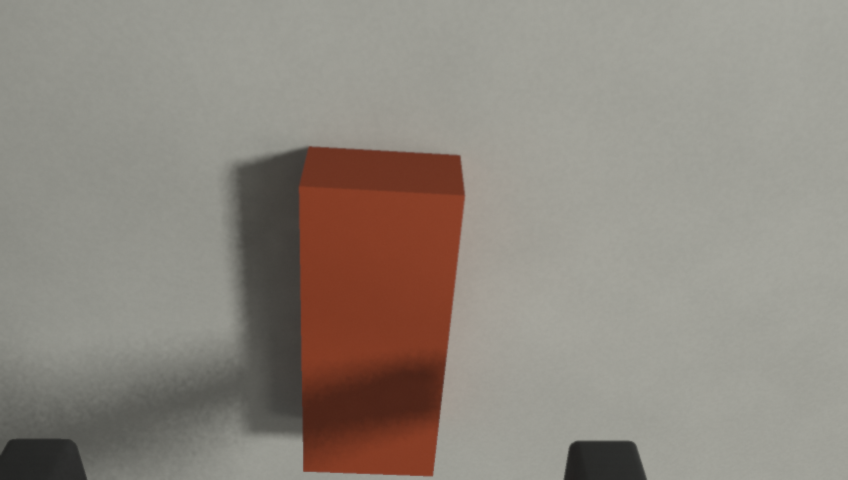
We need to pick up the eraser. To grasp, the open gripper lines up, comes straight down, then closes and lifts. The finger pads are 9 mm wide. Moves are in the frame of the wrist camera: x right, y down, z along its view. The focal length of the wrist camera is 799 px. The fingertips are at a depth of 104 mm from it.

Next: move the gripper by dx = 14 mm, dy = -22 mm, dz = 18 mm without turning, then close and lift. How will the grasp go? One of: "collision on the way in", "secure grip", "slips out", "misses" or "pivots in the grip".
secure grip

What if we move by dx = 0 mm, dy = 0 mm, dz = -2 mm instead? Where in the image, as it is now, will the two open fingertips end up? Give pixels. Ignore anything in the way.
(81, 474) and (567, 474)

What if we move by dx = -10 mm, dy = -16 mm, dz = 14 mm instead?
(59, 336) and (482, 339)
